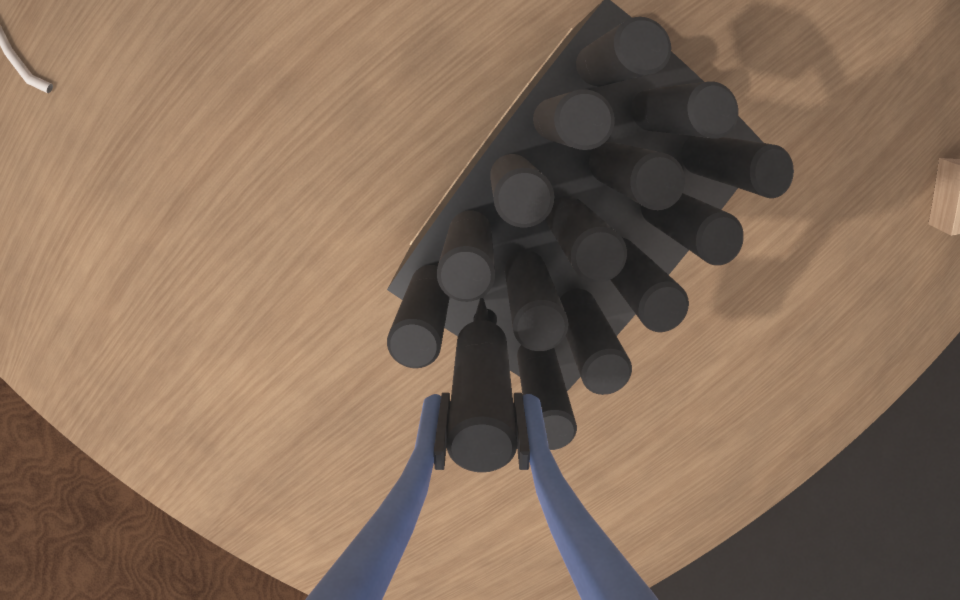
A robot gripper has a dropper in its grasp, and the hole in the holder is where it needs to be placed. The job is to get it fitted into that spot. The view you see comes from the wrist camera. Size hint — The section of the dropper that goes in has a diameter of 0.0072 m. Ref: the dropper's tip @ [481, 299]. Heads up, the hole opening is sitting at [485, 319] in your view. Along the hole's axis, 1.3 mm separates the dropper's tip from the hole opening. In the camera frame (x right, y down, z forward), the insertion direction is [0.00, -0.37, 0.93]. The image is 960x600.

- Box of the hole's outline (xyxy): [473, 308, 497, 330]
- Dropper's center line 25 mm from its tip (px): [481, 332]
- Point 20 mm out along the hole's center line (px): [485, 346]
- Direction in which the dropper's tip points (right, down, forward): [0.00, -0.37, 0.93]
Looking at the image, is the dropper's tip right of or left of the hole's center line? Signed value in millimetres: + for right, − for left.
-1
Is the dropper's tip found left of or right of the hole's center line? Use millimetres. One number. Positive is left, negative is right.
1
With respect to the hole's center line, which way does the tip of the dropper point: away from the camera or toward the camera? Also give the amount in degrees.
0 deg
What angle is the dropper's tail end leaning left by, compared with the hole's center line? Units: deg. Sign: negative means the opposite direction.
0
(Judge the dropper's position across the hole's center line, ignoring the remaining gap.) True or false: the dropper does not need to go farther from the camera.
False
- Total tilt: 0 deg
